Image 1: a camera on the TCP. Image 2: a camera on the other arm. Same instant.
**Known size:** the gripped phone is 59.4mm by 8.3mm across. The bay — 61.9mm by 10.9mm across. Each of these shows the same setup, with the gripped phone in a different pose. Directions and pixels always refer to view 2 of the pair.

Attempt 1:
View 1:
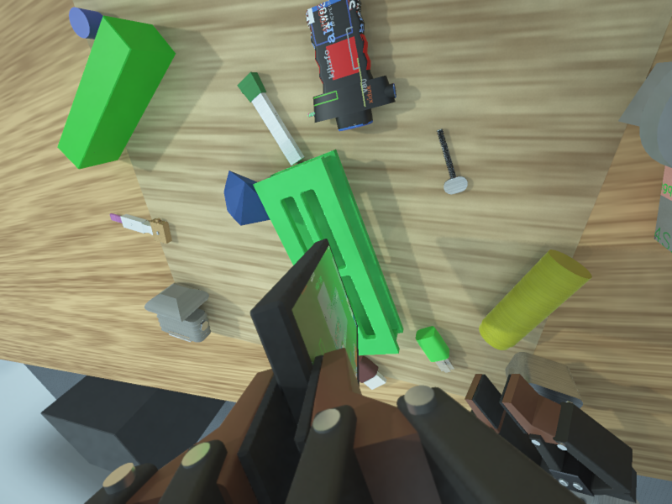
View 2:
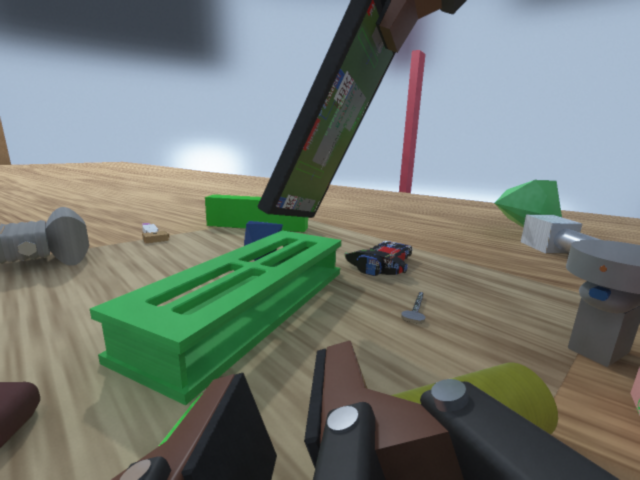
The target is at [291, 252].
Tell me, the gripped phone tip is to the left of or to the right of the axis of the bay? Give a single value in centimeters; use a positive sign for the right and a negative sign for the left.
-0.2
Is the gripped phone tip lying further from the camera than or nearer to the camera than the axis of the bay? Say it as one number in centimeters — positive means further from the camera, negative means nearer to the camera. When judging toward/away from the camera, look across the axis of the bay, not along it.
-2.7
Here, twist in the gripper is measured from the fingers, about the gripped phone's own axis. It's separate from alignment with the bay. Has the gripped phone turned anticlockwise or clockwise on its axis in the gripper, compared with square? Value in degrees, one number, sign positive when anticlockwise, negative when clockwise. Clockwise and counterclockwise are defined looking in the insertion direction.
0
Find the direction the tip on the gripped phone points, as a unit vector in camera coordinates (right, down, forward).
[-0.44, 0.87, 0.21]

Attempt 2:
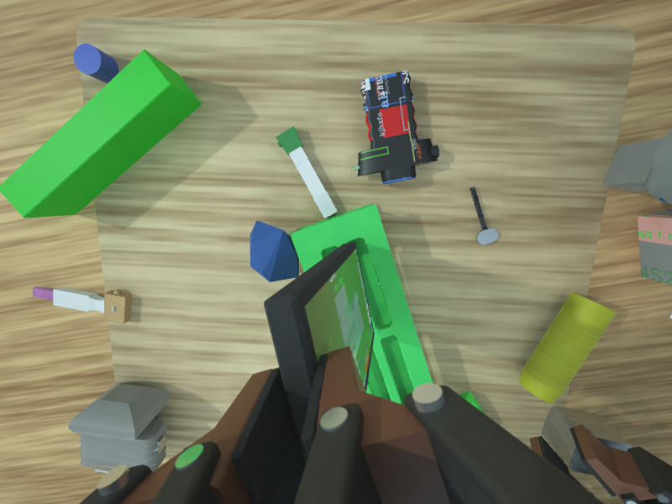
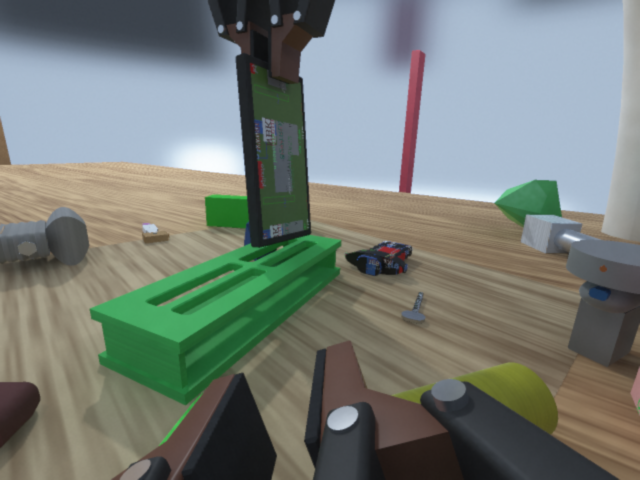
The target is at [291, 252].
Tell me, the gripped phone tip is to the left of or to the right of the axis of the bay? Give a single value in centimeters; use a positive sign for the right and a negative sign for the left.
-0.6
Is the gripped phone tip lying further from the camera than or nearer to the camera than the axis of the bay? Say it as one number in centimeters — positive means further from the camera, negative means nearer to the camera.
0.5
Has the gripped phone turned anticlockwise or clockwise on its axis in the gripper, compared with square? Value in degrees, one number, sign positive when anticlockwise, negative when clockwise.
-7
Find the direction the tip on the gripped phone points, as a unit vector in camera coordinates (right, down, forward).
[0.05, 0.99, 0.15]

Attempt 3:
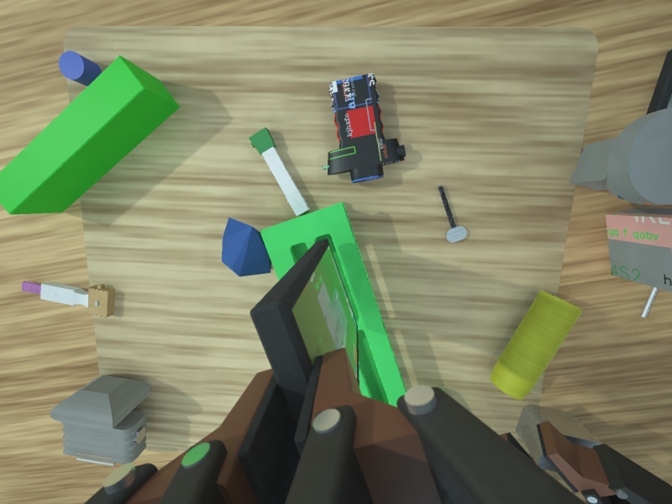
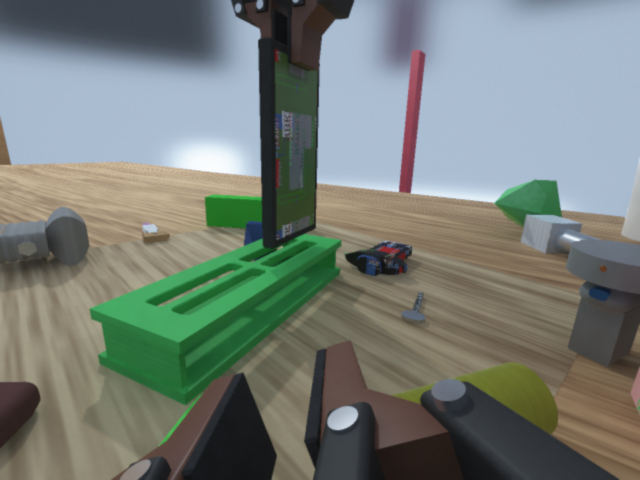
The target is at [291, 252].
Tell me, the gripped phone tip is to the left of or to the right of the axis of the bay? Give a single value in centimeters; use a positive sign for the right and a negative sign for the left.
0.0
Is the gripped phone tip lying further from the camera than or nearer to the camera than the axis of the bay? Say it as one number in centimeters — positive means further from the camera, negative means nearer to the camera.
0.0
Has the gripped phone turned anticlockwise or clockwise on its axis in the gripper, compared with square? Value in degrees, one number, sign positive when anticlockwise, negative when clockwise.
0
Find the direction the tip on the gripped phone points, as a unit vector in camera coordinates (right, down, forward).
[-0.03, 0.96, 0.28]

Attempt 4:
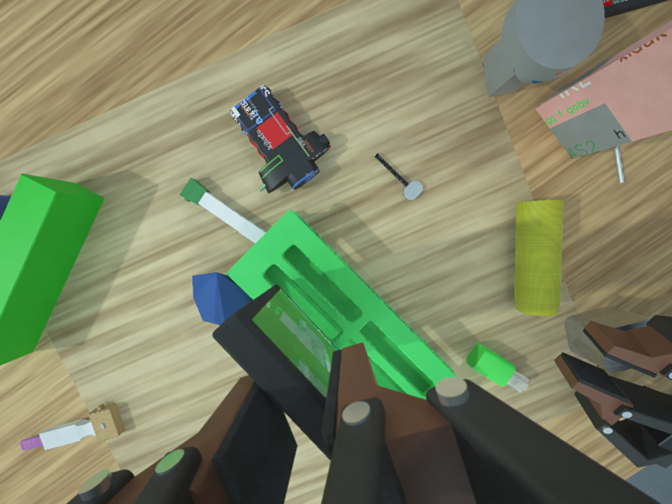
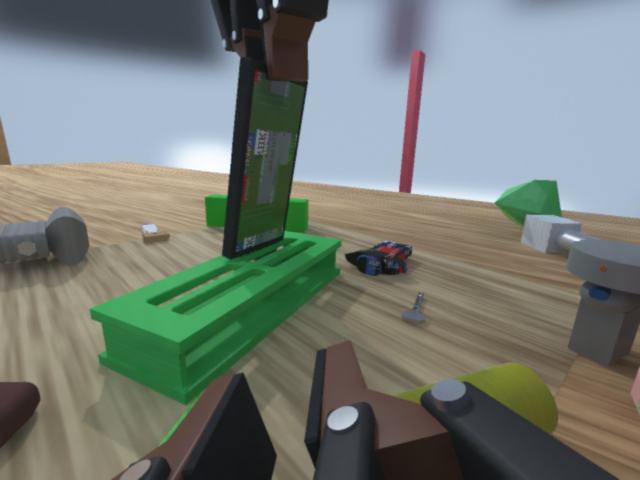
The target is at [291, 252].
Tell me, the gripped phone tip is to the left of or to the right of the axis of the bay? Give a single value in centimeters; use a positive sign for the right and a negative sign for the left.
-2.6
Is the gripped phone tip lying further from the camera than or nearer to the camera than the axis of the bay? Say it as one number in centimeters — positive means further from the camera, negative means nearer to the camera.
0.7
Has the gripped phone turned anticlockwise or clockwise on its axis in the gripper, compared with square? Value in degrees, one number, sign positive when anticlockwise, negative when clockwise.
24
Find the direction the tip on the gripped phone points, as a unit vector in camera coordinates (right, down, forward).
[-0.18, 0.93, 0.33]
